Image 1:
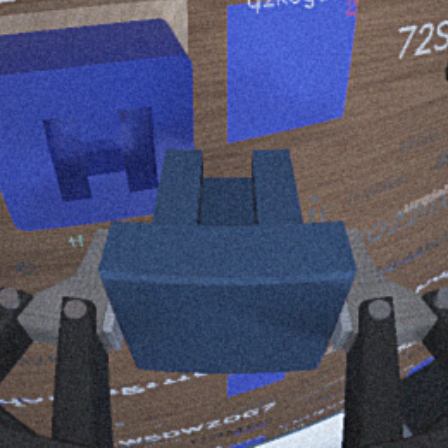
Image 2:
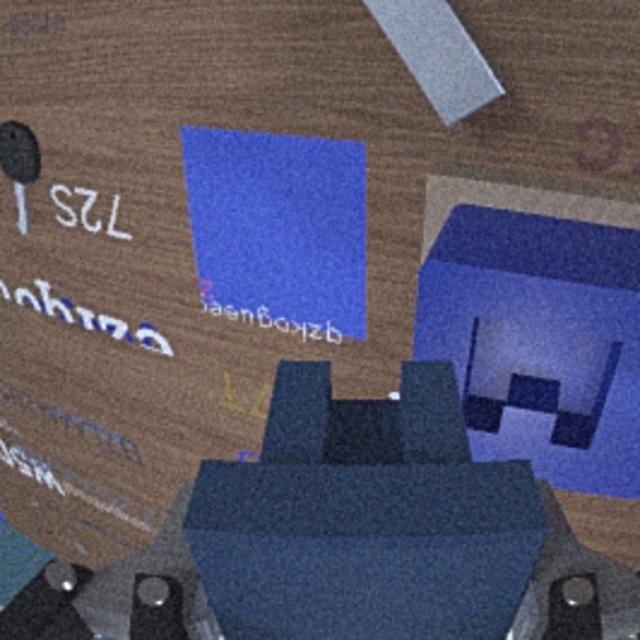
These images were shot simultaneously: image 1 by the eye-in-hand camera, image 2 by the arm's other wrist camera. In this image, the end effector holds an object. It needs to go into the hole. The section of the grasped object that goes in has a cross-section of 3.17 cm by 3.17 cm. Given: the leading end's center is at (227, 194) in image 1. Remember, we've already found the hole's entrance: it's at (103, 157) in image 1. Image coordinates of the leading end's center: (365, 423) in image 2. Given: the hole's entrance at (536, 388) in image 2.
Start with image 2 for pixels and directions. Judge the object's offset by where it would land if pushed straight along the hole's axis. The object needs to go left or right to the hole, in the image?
Right

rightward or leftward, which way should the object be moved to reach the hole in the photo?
rightward

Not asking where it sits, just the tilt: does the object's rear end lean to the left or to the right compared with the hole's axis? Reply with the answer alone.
Right

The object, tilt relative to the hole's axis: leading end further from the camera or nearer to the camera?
Further

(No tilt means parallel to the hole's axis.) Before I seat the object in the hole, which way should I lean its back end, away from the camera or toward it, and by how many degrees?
Away from the camera, by 3 degrees.

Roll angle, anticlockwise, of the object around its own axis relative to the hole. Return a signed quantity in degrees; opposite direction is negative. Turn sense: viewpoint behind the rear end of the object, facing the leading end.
1

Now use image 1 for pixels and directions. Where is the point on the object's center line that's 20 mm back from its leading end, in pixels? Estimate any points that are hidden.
(227, 249)

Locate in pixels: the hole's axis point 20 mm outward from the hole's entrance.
(110, 201)

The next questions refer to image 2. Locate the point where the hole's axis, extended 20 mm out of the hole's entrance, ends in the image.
(525, 451)

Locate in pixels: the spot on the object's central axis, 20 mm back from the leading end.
(365, 501)

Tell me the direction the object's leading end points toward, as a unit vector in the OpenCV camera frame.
[0.00, -0.38, 0.92]

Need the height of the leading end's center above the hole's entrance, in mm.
24 mm

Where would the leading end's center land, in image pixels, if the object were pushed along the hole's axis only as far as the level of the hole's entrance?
(399, 356)

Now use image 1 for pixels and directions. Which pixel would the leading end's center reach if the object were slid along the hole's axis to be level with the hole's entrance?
(203, 146)

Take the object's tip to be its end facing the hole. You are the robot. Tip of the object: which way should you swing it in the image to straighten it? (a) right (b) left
b
